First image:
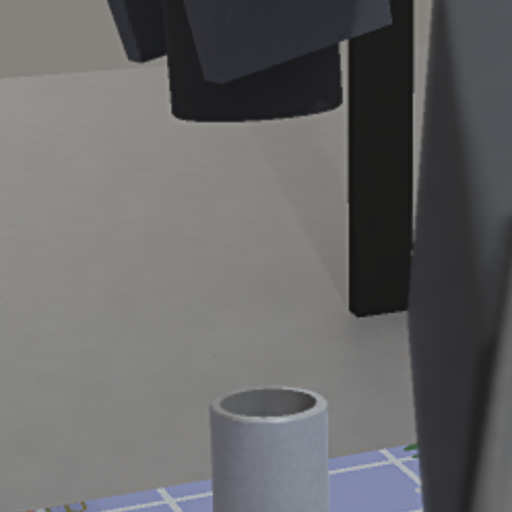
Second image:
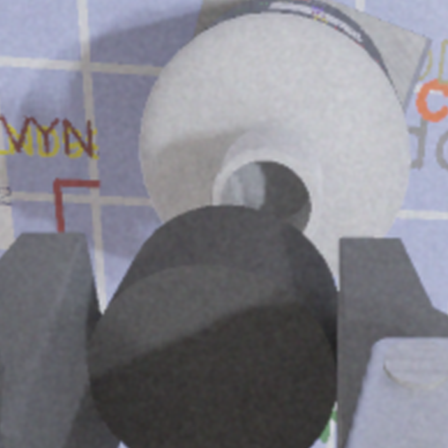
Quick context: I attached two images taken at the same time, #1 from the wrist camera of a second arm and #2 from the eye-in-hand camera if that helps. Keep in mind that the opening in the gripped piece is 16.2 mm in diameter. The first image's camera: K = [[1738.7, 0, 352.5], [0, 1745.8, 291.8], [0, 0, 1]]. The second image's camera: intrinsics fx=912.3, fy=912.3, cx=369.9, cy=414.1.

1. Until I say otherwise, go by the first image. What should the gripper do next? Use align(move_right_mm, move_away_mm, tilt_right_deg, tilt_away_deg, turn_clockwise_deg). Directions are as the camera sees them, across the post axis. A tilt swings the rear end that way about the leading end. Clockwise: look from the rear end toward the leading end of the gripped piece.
align(0.4, -0.8, 3, 0, 0)
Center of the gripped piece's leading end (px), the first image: x=257, y=110
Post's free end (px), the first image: x=268, y=402
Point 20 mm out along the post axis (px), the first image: x=264, y=247
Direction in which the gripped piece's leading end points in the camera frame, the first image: [0.06, 0.97, 0.23]
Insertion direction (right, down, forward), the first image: [0.01, 0.97, 0.23]
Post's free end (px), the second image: x=265, y=206
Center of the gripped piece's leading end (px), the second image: x=233, y=307
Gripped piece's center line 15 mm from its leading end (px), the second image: x=213, y=379
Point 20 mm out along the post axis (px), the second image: x=255, y=253
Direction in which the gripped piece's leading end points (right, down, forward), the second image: [-0.02, -0.51, 0.86]
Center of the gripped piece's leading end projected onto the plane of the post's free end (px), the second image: x=259, y=206
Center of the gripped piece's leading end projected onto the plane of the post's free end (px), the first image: x=265, y=400
